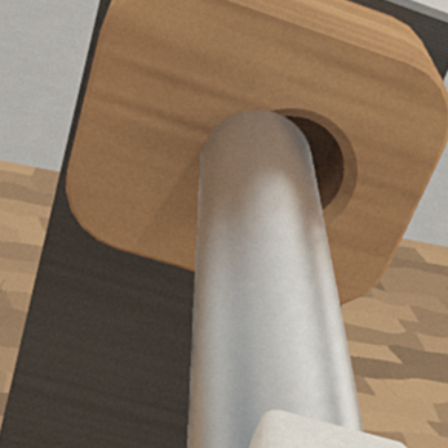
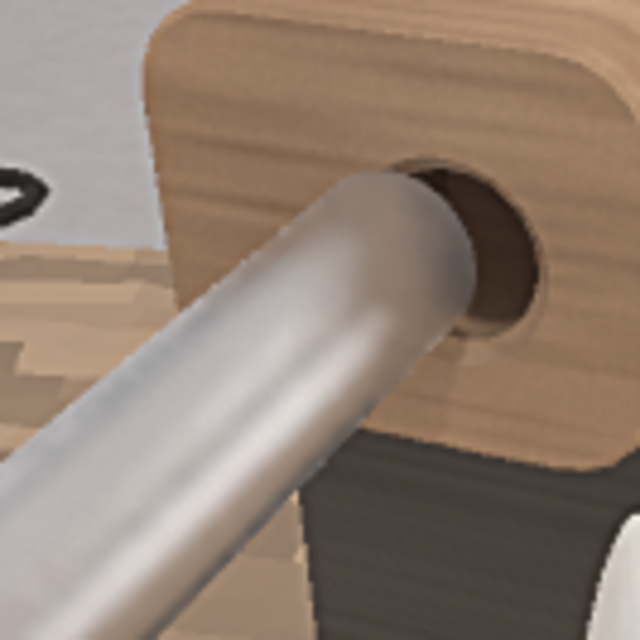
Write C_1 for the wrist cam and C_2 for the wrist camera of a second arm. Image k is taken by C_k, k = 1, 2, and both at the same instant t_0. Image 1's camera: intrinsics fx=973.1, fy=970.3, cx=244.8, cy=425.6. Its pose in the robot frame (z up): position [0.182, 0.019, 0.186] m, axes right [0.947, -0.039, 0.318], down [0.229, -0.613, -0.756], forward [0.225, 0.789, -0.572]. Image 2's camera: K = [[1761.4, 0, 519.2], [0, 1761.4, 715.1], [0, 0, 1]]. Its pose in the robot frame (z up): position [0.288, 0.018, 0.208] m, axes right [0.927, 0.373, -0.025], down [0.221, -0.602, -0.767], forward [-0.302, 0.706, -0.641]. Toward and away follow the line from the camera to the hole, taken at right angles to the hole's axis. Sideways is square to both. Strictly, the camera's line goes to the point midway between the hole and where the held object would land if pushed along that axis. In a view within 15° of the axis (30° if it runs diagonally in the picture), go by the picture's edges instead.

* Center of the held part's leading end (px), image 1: (255, 165)
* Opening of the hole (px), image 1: (289, 175)
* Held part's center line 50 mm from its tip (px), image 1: (267, 323)
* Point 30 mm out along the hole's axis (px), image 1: (299, 260)
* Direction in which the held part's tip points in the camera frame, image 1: [-0.02, -0.61, 0.79]
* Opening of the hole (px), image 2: (447, 264)
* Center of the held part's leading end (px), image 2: (395, 256)
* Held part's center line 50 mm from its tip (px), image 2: (134, 501)
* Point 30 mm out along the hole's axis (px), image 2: (307, 401)
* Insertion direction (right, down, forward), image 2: [0.40, -0.60, 0.70]
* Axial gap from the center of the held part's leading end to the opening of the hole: 0.2 mm
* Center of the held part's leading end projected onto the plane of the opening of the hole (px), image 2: (396, 255)
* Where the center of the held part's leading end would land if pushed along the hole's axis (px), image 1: (255, 164)
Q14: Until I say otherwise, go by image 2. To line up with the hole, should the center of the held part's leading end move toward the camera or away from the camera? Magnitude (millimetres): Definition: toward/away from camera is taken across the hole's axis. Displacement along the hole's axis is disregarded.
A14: Toward, 4.1 mm
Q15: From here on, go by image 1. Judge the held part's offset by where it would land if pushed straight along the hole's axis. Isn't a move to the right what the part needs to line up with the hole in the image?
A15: Yes
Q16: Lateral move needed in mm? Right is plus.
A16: 5.4 mm
